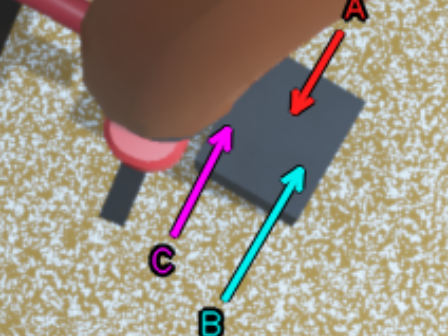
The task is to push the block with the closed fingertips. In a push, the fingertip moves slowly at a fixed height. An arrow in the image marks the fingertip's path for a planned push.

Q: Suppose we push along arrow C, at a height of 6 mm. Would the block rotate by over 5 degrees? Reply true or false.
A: true
